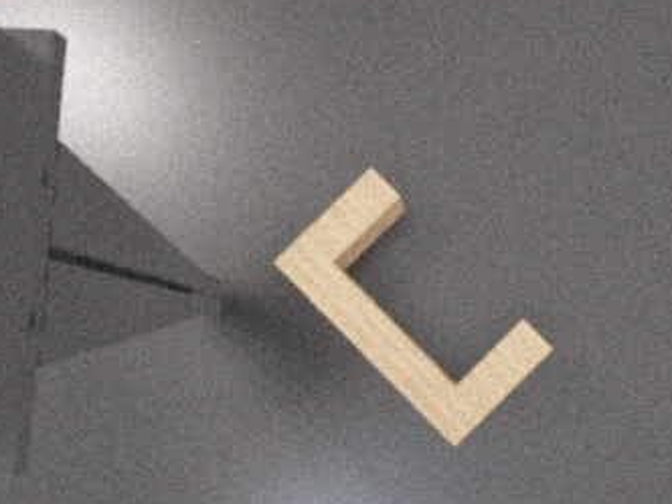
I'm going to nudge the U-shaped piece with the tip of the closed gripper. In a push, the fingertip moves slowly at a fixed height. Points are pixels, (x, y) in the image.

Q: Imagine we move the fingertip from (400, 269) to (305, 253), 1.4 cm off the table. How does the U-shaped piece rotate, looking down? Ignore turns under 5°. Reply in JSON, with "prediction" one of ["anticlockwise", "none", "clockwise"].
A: {"prediction": "anticlockwise"}
